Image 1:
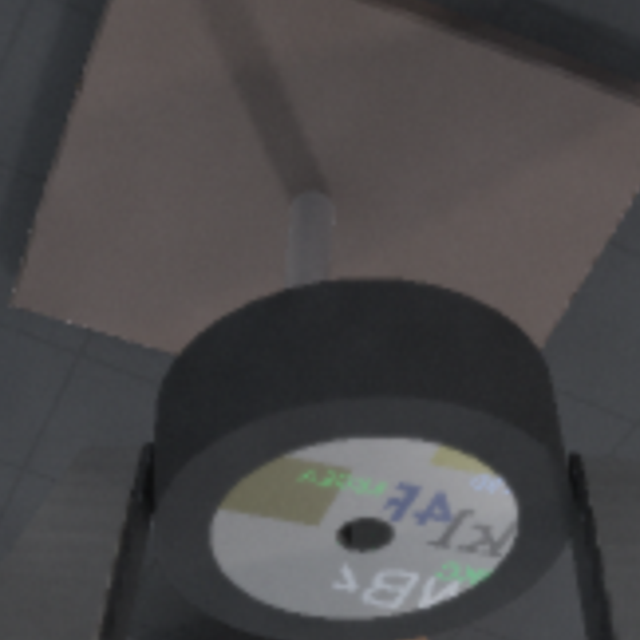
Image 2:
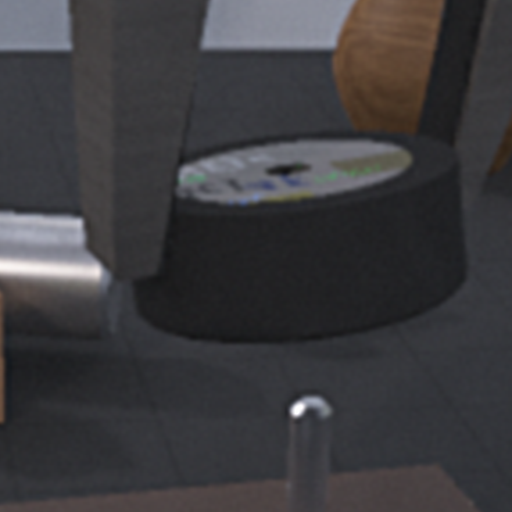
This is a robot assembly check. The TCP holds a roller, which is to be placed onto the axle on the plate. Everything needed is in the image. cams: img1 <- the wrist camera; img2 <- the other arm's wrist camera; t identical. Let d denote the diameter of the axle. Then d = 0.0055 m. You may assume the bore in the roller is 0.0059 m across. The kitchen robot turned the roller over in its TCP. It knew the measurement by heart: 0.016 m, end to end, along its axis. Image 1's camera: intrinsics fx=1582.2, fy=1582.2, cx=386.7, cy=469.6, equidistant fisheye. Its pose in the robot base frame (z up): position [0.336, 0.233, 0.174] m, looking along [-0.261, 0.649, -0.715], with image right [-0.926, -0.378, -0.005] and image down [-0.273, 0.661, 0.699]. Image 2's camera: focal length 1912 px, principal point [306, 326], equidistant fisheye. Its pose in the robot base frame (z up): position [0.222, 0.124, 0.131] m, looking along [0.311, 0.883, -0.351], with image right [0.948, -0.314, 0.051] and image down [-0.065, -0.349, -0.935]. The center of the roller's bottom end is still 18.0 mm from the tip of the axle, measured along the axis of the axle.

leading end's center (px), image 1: [354, 413]
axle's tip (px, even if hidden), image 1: [303, 333]
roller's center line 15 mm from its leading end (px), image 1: [364, 528]
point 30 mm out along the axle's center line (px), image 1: [290, 520]
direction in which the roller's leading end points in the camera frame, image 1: [-0.08, -0.79, 0.61]
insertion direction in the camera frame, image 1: [0.00, -0.70, 0.71]
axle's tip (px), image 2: [312, 402]
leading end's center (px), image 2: [301, 291]
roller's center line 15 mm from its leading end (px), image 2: [289, 176]
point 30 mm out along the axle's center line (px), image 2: [324, 185]
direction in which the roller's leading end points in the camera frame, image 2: [0.10, 0.95, 0.30]
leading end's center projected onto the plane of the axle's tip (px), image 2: [294, 422]
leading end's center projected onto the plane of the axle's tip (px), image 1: [357, 307]

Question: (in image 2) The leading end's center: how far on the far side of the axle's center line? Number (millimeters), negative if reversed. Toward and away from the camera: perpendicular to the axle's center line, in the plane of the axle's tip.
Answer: -7.1

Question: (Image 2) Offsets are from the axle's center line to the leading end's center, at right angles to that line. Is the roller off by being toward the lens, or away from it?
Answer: Toward the lens, 7.1 mm.

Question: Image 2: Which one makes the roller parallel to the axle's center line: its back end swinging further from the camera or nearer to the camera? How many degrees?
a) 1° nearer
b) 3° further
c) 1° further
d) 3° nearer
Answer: d

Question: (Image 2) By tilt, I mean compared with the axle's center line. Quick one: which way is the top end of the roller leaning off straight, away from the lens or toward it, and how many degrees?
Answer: Away from the lens, 3°

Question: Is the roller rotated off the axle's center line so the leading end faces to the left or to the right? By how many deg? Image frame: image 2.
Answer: right, 9°
